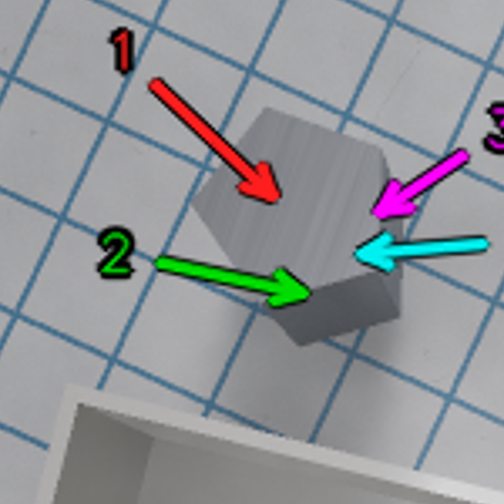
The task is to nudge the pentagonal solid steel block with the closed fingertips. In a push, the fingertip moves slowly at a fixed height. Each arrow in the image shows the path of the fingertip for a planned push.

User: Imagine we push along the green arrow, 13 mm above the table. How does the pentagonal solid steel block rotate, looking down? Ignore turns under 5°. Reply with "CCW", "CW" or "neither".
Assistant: CCW
